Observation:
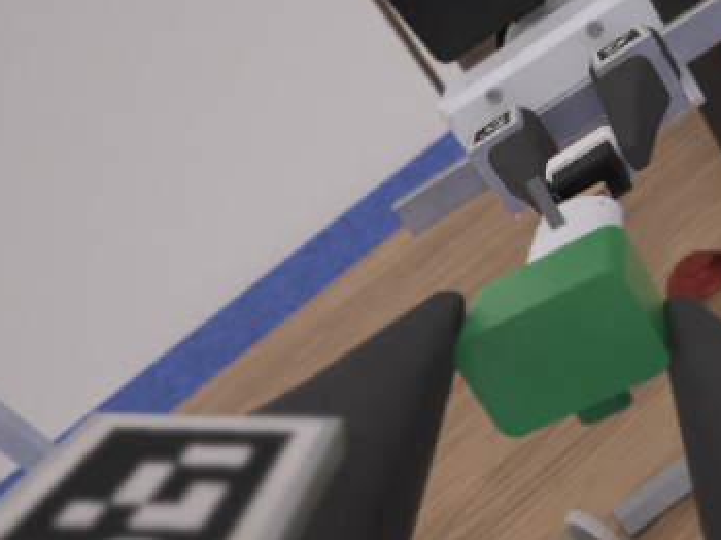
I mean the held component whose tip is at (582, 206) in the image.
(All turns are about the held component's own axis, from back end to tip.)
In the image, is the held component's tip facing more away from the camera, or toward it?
Away

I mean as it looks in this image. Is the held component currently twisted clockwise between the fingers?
No
